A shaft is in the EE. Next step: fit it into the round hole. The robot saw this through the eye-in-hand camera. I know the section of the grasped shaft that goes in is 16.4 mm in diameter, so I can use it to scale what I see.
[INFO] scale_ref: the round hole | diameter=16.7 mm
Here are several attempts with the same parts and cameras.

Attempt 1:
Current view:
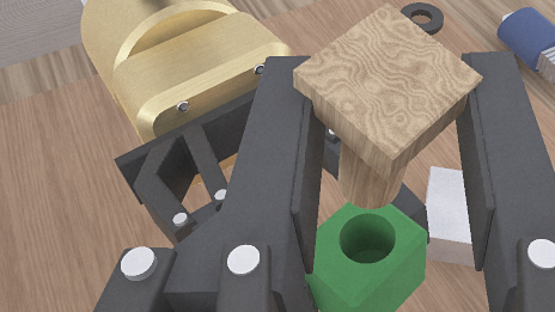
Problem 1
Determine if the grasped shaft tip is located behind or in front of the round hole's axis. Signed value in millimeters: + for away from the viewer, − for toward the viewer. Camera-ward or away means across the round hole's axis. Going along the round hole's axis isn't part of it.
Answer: 0.3
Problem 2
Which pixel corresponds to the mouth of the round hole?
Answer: (367, 237)
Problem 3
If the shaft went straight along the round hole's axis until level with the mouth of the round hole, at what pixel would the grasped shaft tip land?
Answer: (372, 236)
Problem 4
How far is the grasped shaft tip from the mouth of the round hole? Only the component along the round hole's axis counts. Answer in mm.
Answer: 26.3 mm

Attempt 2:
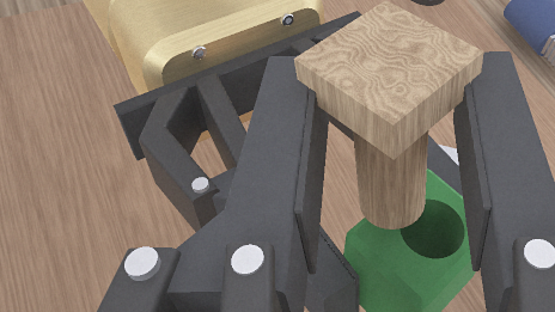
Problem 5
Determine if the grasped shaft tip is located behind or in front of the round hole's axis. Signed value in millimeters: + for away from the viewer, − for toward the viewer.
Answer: 0.3
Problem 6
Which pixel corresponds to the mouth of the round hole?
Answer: (432, 227)
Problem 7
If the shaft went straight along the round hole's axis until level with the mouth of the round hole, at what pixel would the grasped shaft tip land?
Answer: (390, 213)
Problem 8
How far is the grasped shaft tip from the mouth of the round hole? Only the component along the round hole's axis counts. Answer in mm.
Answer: 3.8 mm

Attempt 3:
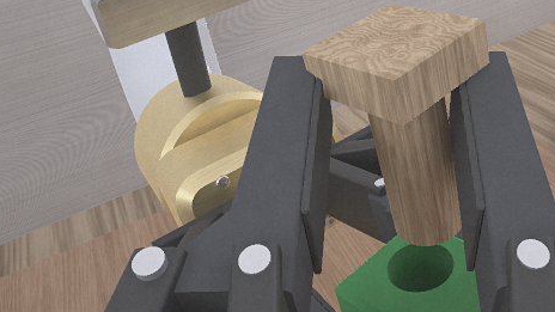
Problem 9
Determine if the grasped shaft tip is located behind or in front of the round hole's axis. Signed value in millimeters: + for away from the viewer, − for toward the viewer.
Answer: -0.3
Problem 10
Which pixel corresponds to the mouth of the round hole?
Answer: (420, 265)
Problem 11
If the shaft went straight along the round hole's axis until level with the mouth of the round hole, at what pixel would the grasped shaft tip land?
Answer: (437, 263)
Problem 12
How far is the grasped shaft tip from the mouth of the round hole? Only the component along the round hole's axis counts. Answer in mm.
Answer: 11.7 mm

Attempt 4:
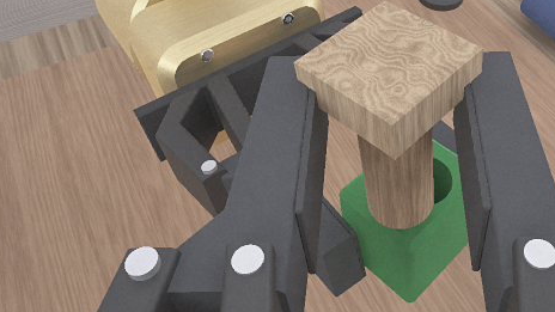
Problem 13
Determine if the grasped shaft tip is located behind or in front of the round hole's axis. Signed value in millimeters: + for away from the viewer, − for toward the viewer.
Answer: -9.1
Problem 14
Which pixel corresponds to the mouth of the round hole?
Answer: (420, 179)
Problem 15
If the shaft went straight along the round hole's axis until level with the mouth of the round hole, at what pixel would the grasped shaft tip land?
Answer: (401, 208)
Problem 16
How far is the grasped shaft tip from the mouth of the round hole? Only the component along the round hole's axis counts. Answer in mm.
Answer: 1.4 mm

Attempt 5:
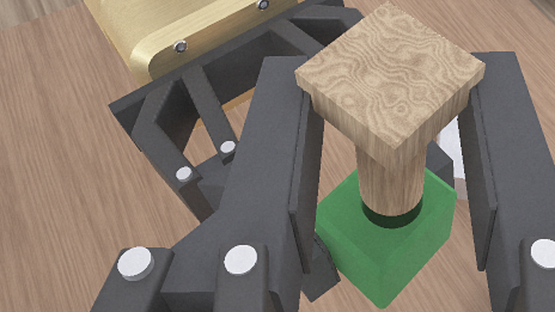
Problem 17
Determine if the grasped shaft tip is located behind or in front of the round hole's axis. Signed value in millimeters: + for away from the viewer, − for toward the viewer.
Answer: -0.1
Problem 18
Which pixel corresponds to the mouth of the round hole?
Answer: (391, 199)
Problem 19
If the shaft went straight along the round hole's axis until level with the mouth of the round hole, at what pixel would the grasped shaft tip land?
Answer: (391, 199)
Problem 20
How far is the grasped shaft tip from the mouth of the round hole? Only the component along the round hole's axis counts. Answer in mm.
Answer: 5.5 mm

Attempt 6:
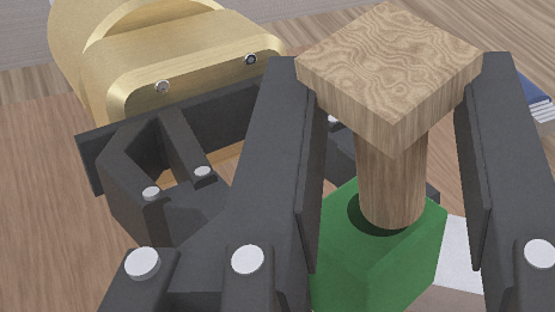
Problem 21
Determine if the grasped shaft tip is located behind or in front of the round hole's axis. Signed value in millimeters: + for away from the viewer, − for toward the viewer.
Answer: 1.1
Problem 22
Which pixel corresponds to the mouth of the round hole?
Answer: (380, 211)
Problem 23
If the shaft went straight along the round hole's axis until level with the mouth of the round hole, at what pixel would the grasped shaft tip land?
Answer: (391, 209)
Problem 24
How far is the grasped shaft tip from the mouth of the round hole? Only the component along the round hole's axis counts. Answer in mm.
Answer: 1.4 mm

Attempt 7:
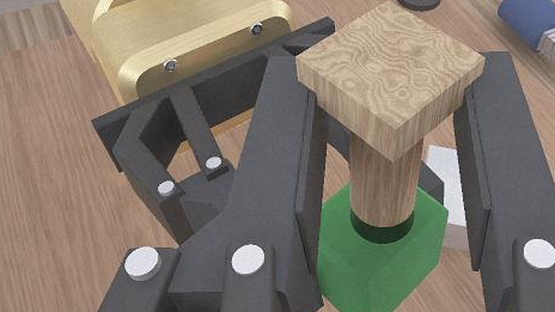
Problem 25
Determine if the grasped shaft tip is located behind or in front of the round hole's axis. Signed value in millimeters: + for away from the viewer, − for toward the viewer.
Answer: -0.1
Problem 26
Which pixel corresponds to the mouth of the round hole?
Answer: (382, 214)
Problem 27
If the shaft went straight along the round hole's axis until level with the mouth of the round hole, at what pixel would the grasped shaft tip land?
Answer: (381, 215)
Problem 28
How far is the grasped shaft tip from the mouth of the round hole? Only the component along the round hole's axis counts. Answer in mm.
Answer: 5.7 mm

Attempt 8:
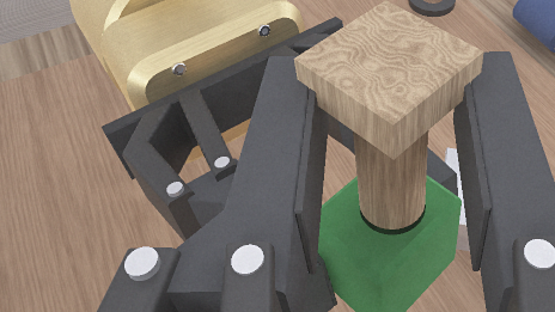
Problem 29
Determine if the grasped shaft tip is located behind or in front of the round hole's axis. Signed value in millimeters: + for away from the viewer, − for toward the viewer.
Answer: 0.0
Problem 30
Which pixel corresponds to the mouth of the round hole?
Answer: (392, 205)
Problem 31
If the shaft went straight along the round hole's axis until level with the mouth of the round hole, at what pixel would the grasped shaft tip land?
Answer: (392, 205)
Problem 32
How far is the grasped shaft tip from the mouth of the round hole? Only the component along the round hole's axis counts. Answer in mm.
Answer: 0.1 mm
